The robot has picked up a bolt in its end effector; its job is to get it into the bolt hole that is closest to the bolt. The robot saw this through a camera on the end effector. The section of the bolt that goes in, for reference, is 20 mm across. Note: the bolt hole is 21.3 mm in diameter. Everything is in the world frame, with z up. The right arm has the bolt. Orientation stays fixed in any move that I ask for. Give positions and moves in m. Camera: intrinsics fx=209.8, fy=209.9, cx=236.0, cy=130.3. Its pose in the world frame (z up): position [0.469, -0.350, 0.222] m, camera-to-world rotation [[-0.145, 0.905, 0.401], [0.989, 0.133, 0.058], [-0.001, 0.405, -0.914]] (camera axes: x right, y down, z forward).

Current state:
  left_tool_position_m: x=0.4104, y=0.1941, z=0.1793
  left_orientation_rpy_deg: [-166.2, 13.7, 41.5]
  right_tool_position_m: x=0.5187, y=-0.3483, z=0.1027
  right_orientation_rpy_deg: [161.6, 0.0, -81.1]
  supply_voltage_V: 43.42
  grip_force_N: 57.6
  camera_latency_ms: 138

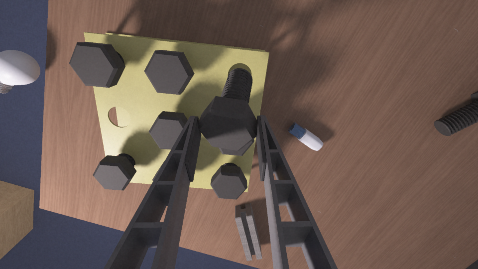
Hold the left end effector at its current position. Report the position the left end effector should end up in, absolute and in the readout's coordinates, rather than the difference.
x=0.4104, y=0.1941, z=0.1793
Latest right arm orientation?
[161.6, 0.0, -81.1]
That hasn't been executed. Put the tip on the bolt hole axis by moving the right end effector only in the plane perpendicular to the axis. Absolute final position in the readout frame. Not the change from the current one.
x=0.5200, y=-0.3481, z=0.1027
